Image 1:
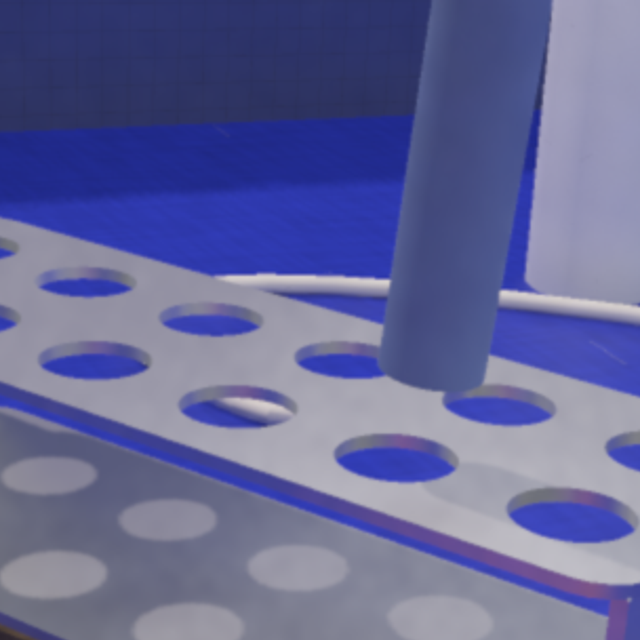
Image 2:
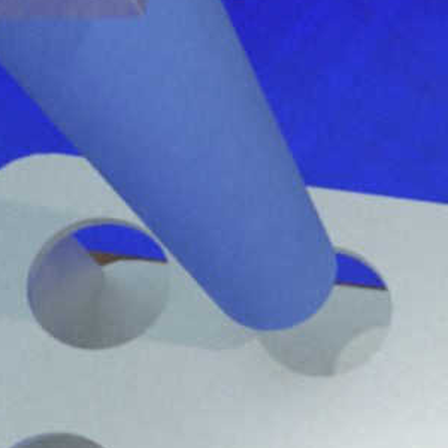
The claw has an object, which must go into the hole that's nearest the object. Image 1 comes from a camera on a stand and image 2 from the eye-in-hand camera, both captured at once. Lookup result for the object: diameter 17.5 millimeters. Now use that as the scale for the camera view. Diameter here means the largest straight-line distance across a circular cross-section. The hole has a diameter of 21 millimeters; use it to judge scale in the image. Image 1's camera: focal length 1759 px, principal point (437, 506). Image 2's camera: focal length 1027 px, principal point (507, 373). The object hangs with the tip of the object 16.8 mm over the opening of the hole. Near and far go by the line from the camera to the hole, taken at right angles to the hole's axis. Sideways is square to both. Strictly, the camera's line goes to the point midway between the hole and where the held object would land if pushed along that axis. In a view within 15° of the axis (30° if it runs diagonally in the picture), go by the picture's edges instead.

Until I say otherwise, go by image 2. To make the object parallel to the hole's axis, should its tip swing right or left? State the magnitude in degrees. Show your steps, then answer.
Tip at (272, 269)
50 mm back along its center line: (147, 78)
If it were straight, that would be at (196, 76)
The difference has a component of 46.6 px left
At about 11.53 px/mm, that's 46.6 / 11.53 = 4.0 mm
Its upper end leans asin(4.0 / 50) = 5° that way, so its tip points right
=> left, 5°

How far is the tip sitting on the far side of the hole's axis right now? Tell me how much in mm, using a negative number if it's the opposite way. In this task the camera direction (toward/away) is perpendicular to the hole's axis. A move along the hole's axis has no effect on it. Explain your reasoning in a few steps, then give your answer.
Image 2: tip at (272, 269), hole at (322, 310)
Image 1: tip at (431, 370), hole at (396, 457)
Let g be the gap along the axis, d the offset away from image 2's camera, and s the offset to the right in image 2
s ≈ -4.9 mm
In image 2 it looks 7.2 mm out along the axis: 0.31 g + 0.95 d + 0.05 s = 7.2
In image 1 it looks 14.4 mm out along the axis: 0.92 g - 0.38 d + 0.04 s = 14.4
Solving: g = 16.8 mm, d = 2.3 mm
=> +2.3

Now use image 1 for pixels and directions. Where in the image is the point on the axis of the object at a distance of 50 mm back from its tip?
(482, 61)

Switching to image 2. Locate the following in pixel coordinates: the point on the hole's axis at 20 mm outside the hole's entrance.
(309, 264)

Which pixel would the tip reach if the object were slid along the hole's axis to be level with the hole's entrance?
(287, 307)

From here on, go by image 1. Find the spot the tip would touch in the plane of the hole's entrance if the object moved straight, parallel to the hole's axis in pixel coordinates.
(423, 465)
